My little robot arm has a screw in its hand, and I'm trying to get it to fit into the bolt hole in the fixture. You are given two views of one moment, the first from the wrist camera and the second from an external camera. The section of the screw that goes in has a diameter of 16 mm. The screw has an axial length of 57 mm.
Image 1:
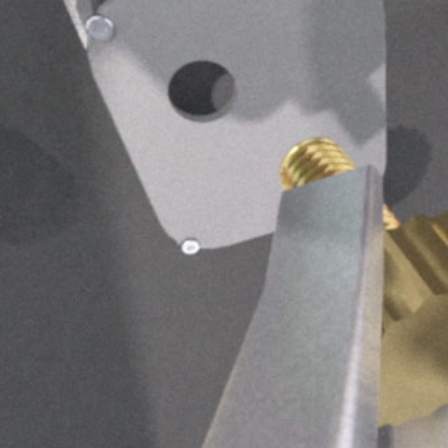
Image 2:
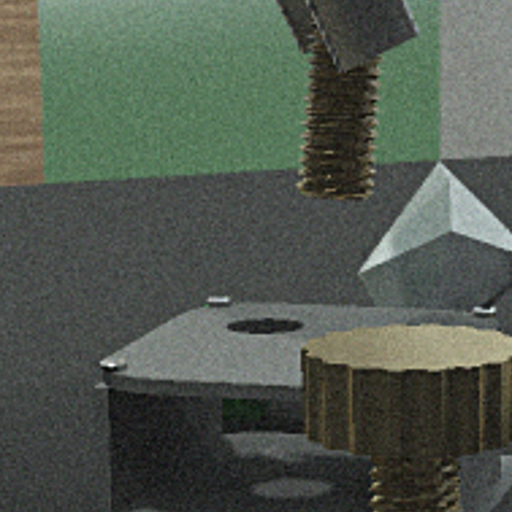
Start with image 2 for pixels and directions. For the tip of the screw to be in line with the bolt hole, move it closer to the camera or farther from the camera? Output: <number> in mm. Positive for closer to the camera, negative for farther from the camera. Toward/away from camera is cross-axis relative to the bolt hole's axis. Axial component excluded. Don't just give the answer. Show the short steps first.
Image 2: tip at (334, 194), bolt hole at (265, 326)
Image 1: tip at (310, 166), bolt hole at (203, 92)
Let g be the gap along the axis, d the offset away from image 2's camera, and s the offset to the right in image 2
s ≈ 14.8 mm
In image 2 it looks 26.8 mm out along the axis: 0.98 g + 0.2 d = 26.8
In image 1 it looks 21.4 mm out along the axis: 0.5 g - 0.85 d - 0.18 s = 21.4
Solving: g = 29.6 mm, d = -10.9 mm
Answer: -10.9

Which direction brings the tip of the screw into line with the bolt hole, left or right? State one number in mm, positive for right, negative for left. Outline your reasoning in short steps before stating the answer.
Tip at (334, 194), bolt hole at (265, 326)
Gap along the axis ≈ 29.5 mm
Pushed straight in, it lands at (336, 335)
Its miss has a component of 71.1 px right
Scale that way ≈ 4.8 px/mm
Offset = 71.1 / 4.8 = 14.8 mm
Answer: -14.8

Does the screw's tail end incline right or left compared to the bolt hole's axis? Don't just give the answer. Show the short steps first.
Tip at (334, 194)
20 mm back along its center line: (342, 97)
If it were straight, that would be at (333, 97)
The difference has a component of 8.5 px right
At about 4.94 px/mm, that's 8.5 / 4.94 = 1.7 mm
Its tail end leans asin(1.7 / 20) = 5° that way, so its tip points left
Answer: Right
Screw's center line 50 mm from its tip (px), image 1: (423, 326)
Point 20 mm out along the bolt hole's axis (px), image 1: (220, 138)
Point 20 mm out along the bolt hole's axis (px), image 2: (263, 232)
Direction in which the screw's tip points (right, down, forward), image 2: [-0.08, 0.98, 0.21]
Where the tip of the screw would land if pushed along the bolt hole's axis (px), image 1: (275, 99)
